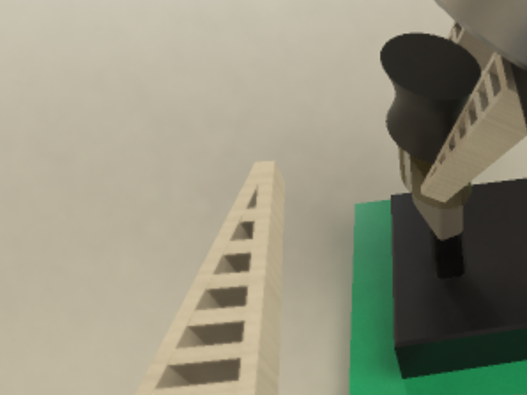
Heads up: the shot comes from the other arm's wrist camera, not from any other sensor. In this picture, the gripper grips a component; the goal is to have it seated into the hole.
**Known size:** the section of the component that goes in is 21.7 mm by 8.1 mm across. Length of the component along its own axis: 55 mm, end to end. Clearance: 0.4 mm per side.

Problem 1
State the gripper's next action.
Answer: Swing the component's tail end 5 degrees left, pivoting on its tip. Twist it 22 degrees clockwise, as seen from its tail end. Move the component 2 mm right and 2 mm towards the camera. Then slide it straight in.

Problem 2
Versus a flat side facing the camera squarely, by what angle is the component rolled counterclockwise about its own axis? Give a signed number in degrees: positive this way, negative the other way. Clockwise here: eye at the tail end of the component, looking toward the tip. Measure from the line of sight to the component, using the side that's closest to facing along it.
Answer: 24

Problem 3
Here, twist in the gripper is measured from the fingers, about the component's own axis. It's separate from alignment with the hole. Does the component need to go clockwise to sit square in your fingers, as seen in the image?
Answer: Yes

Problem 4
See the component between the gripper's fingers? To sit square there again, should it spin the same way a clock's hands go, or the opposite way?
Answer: It should spin the same way as a clock's hands, by 22°.

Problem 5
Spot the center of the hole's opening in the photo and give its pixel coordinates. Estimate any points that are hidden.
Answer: (448, 250)

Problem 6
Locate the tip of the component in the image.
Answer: (437, 217)

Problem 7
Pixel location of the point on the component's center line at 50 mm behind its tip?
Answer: (431, 81)

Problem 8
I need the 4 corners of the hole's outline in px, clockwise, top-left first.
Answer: (432, 228), (459, 224), (464, 273), (436, 277)

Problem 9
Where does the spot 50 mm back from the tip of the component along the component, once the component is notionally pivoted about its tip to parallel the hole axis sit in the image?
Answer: (415, 83)

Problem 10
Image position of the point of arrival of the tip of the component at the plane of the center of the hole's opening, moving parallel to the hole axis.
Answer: (441, 246)

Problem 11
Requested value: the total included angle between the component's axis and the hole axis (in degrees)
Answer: 5 degrees
